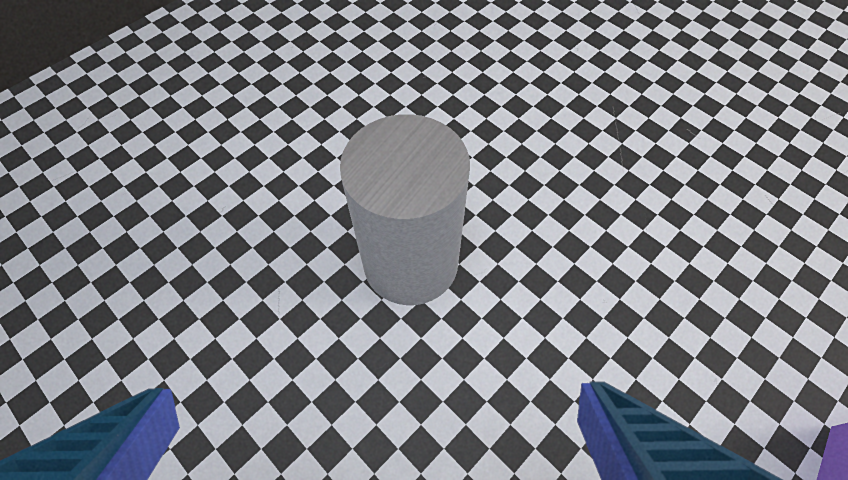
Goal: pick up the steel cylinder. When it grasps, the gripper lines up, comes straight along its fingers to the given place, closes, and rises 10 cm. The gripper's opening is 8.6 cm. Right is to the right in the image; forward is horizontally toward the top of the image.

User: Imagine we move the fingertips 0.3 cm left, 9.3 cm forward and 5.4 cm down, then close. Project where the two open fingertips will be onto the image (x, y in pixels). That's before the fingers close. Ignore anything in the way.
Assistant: [282, 190] and [500, 187]

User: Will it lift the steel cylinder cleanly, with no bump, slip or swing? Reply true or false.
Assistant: true

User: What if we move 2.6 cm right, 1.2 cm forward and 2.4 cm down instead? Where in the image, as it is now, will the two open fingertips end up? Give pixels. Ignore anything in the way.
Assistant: [324, 378] and [647, 373]

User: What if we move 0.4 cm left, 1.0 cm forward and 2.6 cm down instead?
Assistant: [211, 386] and [532, 381]

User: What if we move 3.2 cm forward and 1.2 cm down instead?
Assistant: [224, 290] and [548, 285]

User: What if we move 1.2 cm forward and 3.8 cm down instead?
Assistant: [242, 392] and [538, 387]

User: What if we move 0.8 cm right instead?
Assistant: [211, 407] and [613, 401]

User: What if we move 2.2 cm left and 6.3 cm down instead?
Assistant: [191, 446] and [459, 442]

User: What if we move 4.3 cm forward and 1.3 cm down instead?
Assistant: [233, 257] and [543, 253]
